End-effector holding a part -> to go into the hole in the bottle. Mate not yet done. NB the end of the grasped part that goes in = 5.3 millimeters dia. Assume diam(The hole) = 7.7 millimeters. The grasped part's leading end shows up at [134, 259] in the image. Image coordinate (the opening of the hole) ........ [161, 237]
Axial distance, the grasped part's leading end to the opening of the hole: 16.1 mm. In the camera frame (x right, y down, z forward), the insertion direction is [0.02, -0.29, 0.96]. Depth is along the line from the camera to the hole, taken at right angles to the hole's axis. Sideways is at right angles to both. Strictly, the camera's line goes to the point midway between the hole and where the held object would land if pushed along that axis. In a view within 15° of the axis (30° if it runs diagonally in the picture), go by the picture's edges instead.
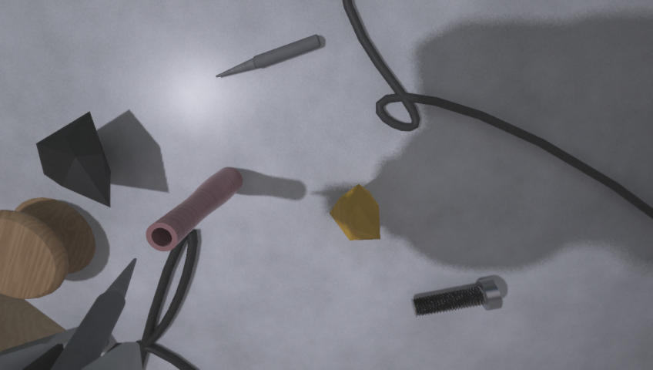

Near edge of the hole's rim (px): [168, 231]
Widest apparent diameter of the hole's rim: 21 px
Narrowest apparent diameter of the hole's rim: 18 px
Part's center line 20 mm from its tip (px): [115, 294]
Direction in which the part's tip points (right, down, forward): [-0.31, -0.23, 0.92]
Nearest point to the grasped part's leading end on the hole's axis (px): [135, 259]
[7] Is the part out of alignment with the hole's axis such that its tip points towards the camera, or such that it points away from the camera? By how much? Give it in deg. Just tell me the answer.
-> Away, 17°
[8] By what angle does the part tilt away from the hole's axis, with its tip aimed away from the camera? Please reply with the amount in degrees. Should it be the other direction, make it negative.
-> 17
